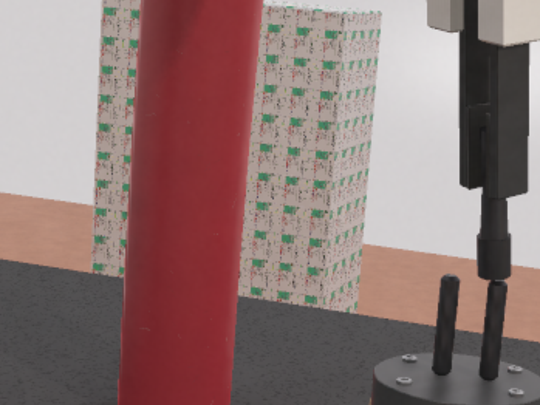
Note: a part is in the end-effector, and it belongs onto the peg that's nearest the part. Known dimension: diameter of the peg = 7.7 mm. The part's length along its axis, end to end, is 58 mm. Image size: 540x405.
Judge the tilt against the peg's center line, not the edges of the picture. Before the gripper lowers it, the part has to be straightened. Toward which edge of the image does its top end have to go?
Right
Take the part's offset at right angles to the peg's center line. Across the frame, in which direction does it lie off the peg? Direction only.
left
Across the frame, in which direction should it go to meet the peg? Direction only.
right
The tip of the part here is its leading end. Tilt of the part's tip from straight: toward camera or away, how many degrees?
Away, 9°
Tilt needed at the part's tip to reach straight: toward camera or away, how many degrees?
Toward, 9°
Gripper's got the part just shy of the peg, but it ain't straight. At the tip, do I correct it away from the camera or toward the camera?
Toward
